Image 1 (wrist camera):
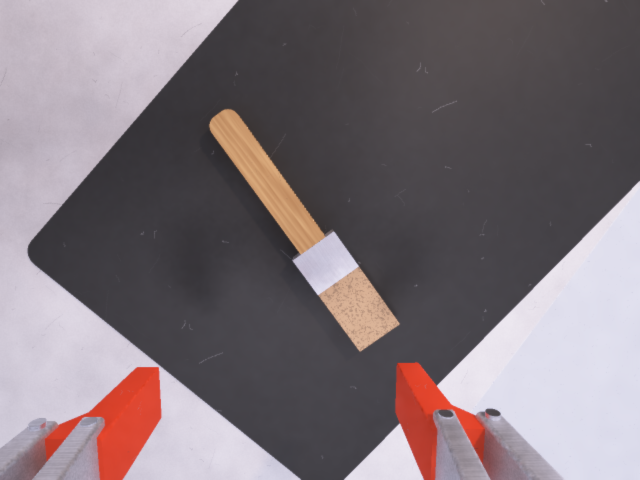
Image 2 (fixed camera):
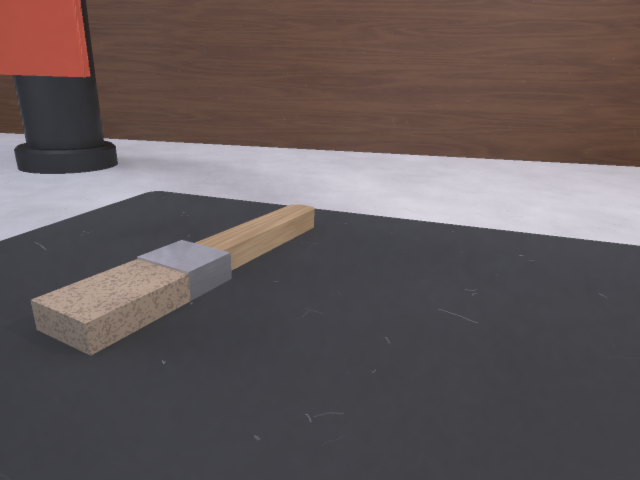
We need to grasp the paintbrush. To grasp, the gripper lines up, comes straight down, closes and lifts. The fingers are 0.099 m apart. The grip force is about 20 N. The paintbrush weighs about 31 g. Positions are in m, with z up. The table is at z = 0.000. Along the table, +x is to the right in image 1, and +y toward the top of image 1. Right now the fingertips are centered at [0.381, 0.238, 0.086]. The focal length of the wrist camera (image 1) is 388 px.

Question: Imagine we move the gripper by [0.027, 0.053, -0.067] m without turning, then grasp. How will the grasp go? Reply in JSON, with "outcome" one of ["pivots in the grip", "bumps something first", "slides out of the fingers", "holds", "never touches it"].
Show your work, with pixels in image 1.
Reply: Open fingertips: [245, 243] and [416, 242]
Their height above the table: 0.019 m
Way in: clear.
Between the pads: nothing. They close 0.006 m short of it.
Answer: {"outcome": "never touches it"}
